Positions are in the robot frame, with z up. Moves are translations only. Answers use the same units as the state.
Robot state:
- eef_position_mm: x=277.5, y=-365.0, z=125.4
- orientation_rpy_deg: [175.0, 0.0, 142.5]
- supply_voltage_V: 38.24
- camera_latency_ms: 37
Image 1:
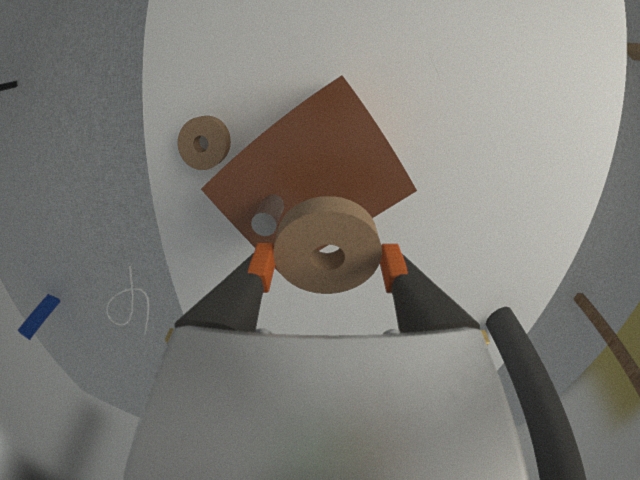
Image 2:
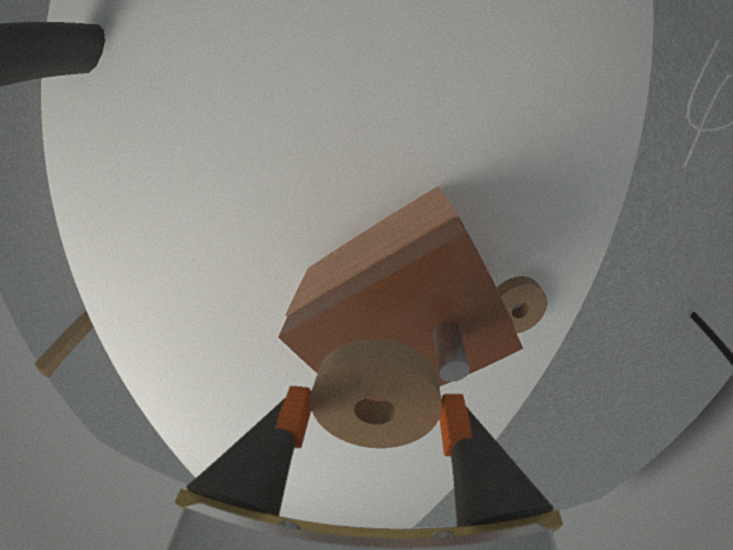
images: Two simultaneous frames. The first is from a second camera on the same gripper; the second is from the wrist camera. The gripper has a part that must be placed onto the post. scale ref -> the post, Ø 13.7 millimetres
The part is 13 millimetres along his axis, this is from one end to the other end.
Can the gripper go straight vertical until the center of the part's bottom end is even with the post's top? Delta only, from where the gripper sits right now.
x=0.0, y=0.0, z=-11.9

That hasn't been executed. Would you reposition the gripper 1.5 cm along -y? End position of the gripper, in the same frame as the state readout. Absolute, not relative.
x=277.5, y=-380.0, z=125.4
